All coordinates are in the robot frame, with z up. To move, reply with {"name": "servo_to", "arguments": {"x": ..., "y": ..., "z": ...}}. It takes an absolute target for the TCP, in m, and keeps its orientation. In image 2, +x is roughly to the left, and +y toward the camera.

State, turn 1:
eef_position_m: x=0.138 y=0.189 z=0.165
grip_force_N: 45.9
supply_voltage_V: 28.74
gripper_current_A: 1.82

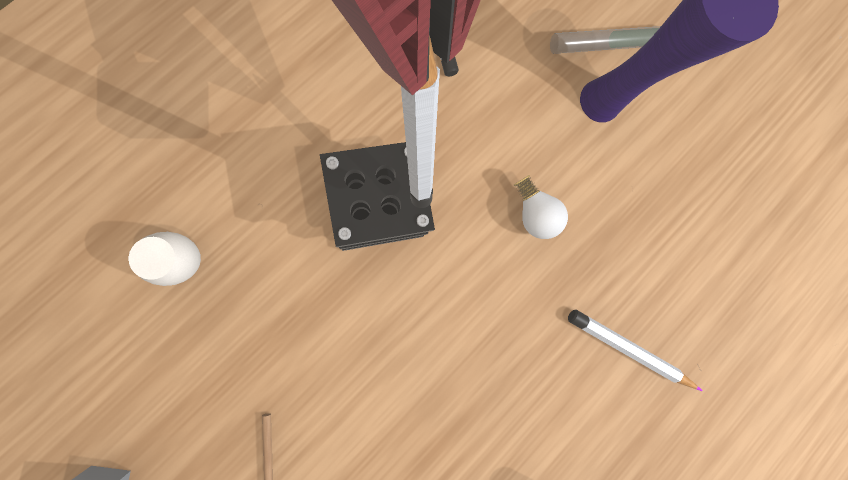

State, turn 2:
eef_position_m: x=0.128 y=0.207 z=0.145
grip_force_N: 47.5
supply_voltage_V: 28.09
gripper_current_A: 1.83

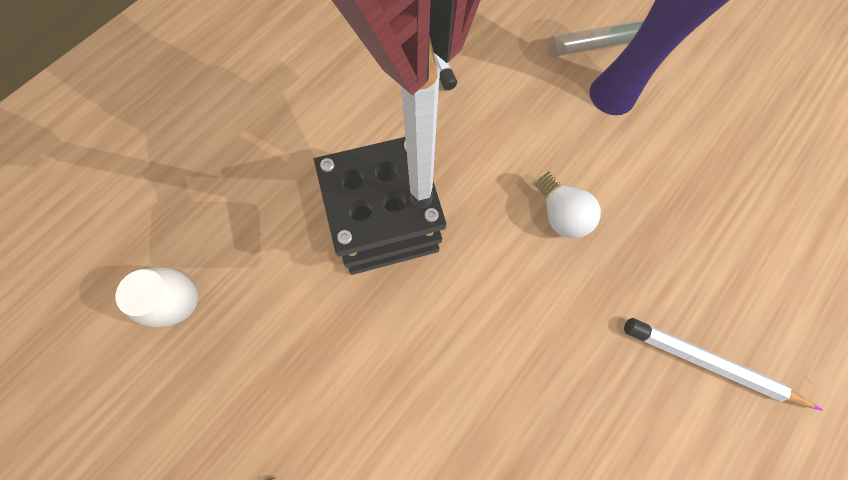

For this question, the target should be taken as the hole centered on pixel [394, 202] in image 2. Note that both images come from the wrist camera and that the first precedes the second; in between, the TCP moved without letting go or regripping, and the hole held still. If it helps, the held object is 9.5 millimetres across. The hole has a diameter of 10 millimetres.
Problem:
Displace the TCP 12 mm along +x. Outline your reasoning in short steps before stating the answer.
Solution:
Now at x=0.128 y=0.207 z=0.145
Move by x=0.012 y=0.000 z=0.000
x: 0.128 + 0.012 = 0.140
y: 0.207 + 0.000 = 0.207
z: 0.145 + 0.000 = 0.145
Answer: {"name": "servo_to", "arguments": {"x": 0.140, "y": 0.207, "z": 0.145}}
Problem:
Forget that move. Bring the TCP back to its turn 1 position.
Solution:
{"name": "servo_to", "arguments": {"x": 0.138, "y": 0.189, "z": 0.165}}
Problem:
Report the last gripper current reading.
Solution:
1.83 A
